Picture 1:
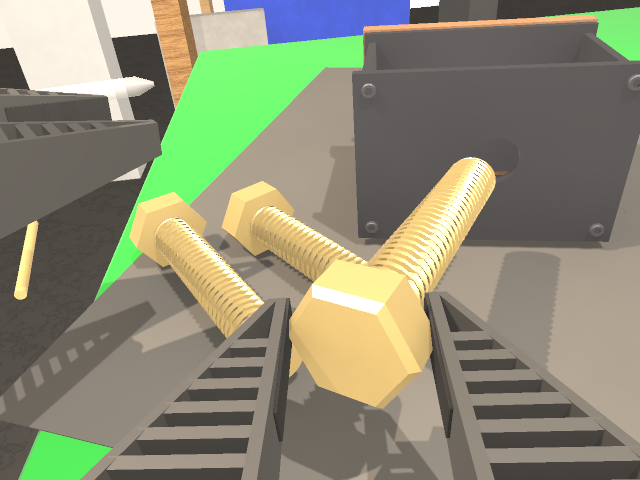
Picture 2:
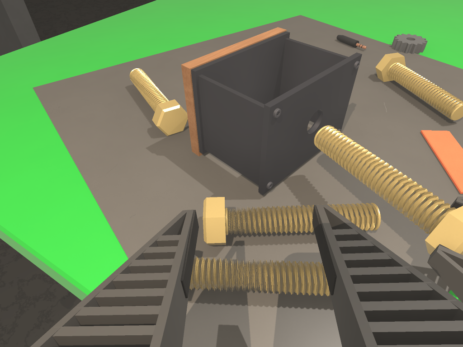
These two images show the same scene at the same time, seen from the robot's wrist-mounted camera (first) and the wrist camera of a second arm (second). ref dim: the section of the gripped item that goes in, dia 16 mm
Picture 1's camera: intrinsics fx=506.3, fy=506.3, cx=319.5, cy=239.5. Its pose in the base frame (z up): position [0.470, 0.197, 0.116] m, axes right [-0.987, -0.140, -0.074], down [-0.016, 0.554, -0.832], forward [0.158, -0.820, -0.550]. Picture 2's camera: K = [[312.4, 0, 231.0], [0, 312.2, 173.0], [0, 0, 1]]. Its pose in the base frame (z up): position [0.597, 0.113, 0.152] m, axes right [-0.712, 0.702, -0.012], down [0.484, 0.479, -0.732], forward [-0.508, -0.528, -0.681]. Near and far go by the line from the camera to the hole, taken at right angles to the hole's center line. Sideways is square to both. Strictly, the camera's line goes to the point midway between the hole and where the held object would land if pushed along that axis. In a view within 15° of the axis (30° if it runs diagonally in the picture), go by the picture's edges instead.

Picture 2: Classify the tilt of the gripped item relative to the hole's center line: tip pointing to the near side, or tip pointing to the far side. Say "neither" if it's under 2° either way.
Far side
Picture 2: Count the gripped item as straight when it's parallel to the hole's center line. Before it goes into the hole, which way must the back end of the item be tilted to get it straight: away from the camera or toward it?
The back end must be tilted 20° away from the camera.
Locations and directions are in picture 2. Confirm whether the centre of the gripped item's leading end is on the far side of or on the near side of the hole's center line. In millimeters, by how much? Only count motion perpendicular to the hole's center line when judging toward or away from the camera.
Near side, 6.9 mm
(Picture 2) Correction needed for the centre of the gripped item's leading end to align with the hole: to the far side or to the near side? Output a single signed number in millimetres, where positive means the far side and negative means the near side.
6.9
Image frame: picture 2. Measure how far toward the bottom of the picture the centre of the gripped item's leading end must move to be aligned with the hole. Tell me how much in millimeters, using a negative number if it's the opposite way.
-5.7
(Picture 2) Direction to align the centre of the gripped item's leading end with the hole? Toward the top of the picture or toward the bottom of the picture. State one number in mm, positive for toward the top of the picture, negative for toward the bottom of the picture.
5.7
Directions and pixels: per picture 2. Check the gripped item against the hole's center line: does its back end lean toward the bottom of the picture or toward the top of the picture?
Down
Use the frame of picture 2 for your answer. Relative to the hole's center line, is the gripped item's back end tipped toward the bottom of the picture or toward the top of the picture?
Down
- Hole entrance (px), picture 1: (494, 161)
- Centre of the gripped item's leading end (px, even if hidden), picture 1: (472, 179)
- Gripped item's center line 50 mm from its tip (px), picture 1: (424, 244)
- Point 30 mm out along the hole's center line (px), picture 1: (509, 203)
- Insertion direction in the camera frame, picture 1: [0.14, -0.55, 0.82]
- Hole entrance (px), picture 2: (315, 121)
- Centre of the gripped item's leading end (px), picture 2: (323, 136)
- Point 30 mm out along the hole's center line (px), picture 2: (356, 141)
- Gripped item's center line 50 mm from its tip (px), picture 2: (386, 181)
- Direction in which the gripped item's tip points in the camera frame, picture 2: [-0.41, -0.54, 0.73]
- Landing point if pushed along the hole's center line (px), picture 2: (306, 128)
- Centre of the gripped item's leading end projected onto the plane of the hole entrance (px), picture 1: (468, 162)
